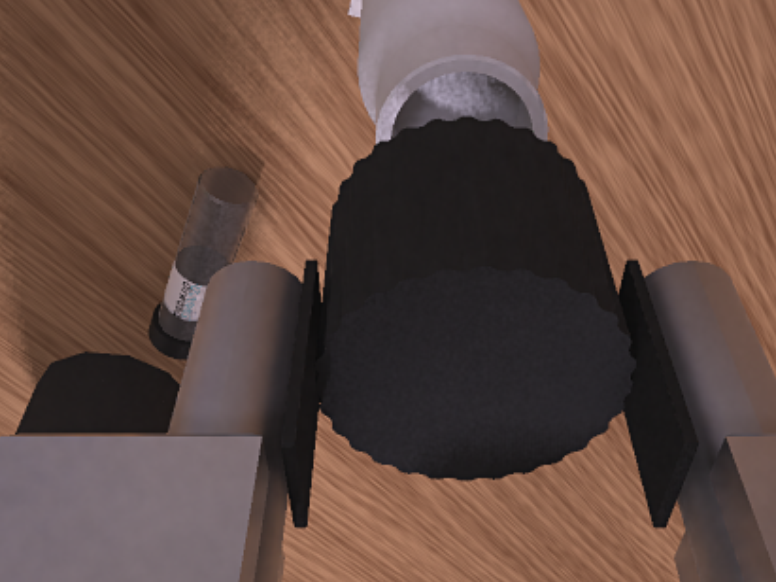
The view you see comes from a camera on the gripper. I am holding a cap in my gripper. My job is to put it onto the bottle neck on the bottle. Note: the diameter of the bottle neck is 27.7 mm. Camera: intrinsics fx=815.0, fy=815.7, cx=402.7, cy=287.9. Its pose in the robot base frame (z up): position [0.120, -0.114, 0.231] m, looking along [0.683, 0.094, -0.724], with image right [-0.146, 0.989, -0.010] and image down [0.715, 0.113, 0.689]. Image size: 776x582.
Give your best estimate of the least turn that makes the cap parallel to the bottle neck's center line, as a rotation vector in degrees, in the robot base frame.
[0, -7, 0]

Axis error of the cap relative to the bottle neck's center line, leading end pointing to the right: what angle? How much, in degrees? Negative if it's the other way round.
3

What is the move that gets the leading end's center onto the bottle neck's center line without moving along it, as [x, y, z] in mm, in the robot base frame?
[0.1, 2.7, 0.0]

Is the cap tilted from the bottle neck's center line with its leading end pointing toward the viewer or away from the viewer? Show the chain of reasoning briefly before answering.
If it were straight, the cap would be seen about 32° from end-on
It's seen about 38° from end-on
Its back end leans 38 - 32 = 6° away from the viewer, so its leading end points toward the viewer
Final answer: toward

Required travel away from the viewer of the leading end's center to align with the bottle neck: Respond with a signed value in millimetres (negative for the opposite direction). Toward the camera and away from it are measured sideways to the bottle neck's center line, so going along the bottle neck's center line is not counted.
1.0

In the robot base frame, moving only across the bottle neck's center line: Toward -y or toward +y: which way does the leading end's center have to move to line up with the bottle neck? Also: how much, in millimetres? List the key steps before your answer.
Move to the right ≈ 2.5 mm, along [-0.33, 0.94, -0.06]
Move away from the viewer ≈ 1.0 mm, along [0.93, 0.34, 0.14]
y: 2.5 × 0.94 + 1.0 × 0.34 = 2.7 mm
Final answer: 2.7 mm +y

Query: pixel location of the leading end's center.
[460, 230]

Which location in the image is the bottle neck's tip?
[462, 140]

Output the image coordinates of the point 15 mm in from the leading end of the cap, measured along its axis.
[467, 309]

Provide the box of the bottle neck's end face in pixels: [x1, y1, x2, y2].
[379, 59, 544, 212]

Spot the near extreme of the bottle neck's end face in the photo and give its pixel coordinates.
[448, 61]

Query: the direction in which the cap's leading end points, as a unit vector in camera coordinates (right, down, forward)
[0.00, -0.67, 0.74]

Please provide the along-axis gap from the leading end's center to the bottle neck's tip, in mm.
28.5

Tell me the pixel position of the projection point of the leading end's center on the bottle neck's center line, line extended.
[480, 233]

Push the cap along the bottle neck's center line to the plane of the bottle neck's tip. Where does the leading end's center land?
[445, 138]
